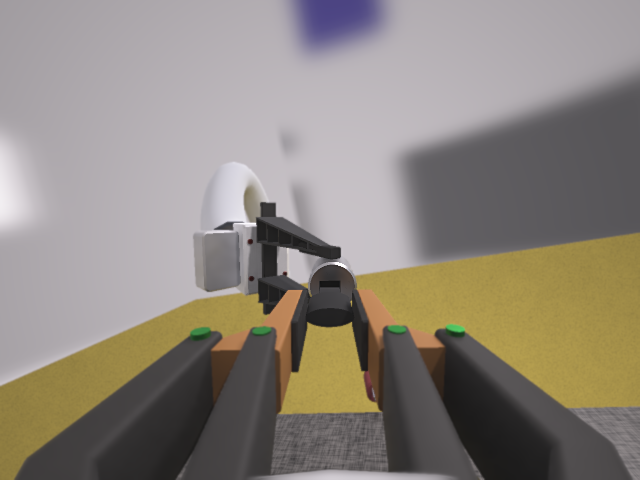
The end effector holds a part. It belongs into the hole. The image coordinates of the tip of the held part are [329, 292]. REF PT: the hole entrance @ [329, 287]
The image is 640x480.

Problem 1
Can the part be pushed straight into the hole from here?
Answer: Yes. It's lined up and straight, so push it straight in.
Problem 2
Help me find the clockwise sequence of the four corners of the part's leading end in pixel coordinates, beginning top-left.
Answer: [320, 287], [339, 287], [339, 297], [320, 297]
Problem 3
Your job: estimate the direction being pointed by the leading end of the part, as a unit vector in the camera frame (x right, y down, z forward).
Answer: [-0.03, -0.10, 0.99]
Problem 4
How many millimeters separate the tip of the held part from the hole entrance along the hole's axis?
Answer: 10 mm
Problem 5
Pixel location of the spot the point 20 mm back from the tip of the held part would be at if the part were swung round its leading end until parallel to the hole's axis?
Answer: [329, 305]
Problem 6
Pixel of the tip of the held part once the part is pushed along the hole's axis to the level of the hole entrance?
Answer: [329, 287]
